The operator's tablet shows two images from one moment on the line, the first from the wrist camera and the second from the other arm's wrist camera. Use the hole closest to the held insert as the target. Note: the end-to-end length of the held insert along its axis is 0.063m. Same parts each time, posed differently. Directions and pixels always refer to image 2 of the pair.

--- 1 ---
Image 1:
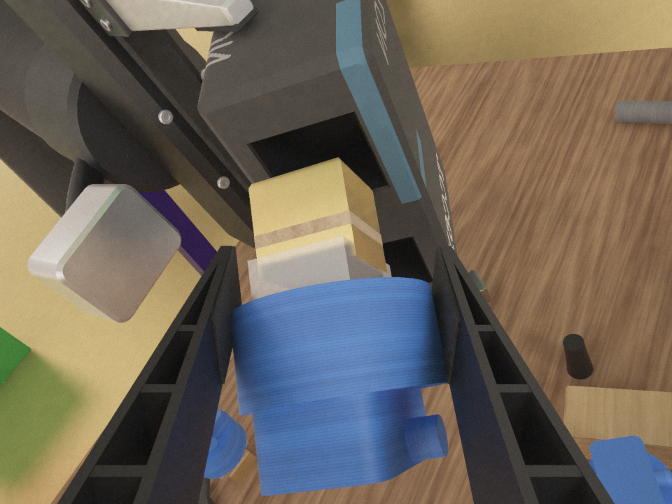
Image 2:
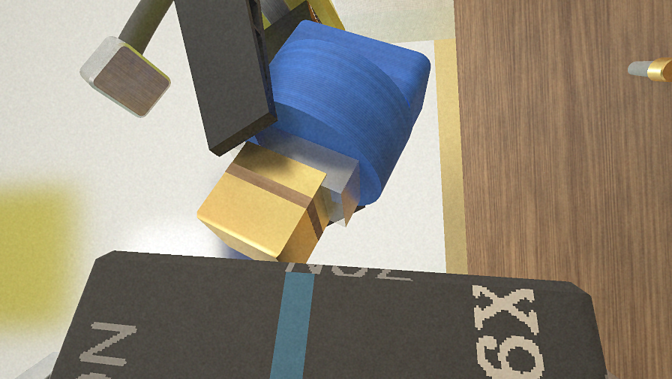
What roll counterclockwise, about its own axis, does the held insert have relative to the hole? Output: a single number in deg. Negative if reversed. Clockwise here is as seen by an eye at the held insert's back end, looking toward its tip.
1.7

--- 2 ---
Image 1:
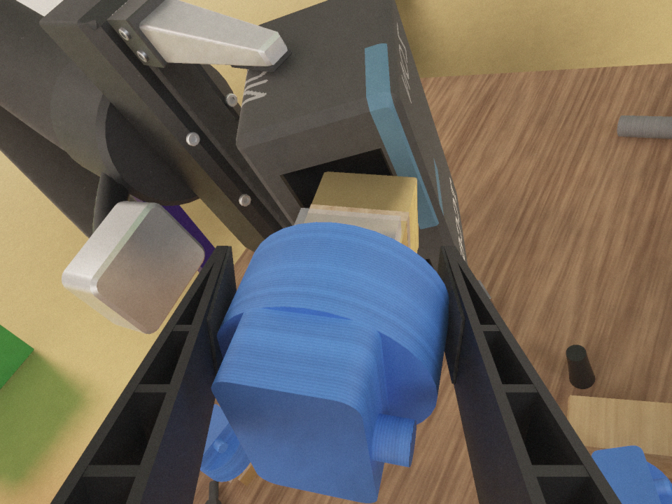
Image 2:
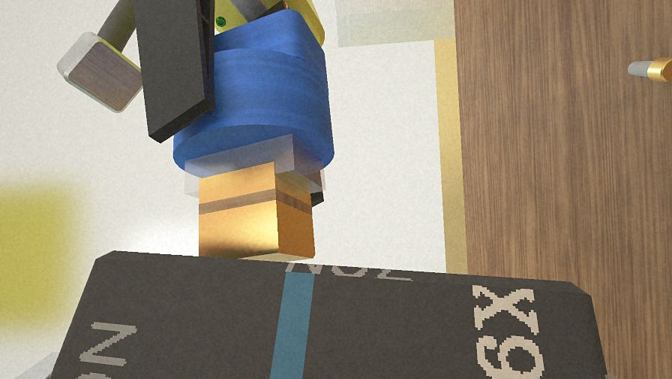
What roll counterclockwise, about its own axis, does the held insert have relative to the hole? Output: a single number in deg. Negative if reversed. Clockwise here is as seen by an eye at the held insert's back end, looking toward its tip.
-13.2

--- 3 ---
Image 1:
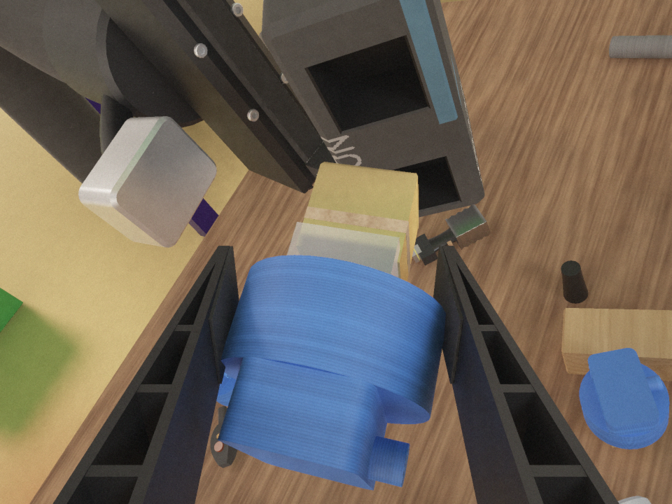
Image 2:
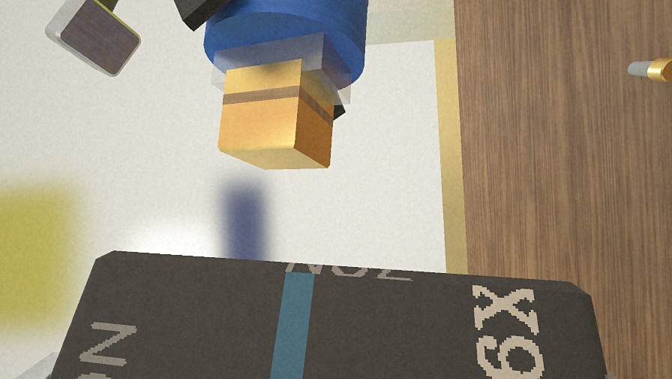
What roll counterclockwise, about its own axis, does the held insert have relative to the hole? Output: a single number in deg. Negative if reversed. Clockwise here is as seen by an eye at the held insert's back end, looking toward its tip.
-13.5

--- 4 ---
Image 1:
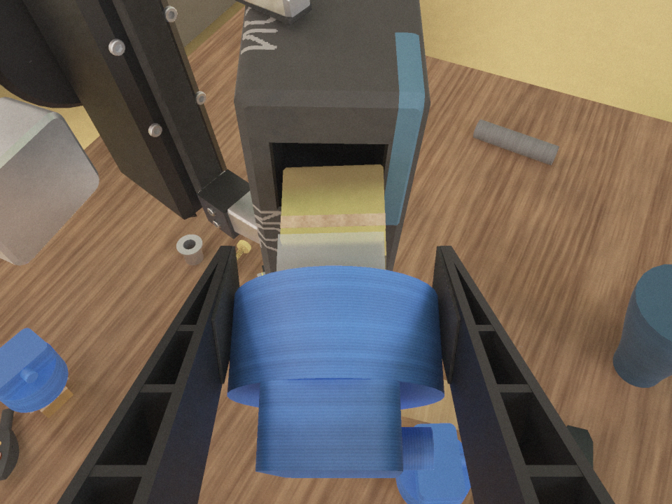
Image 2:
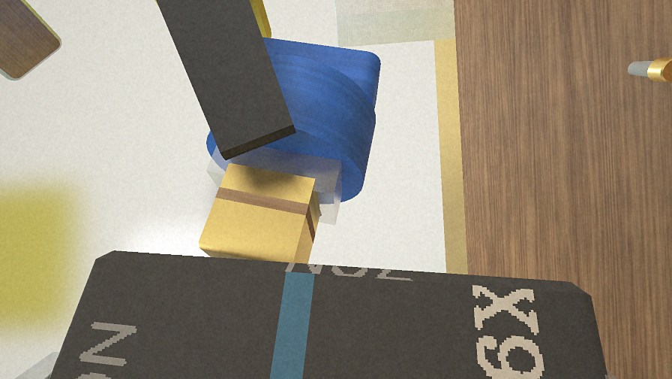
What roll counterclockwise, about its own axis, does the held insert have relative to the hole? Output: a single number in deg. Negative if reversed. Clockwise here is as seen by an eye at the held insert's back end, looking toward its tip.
5.1

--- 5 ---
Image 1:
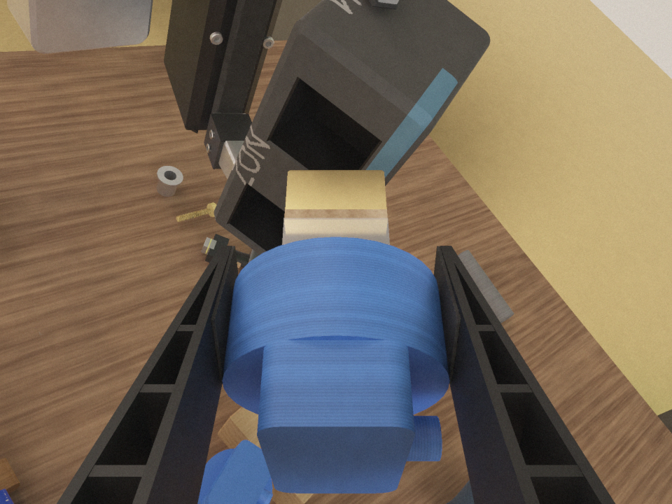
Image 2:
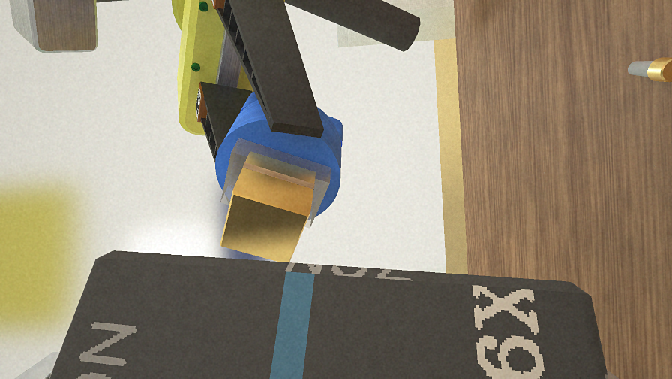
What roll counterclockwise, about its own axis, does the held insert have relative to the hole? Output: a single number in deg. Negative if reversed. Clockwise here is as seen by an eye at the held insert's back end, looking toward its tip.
24.4
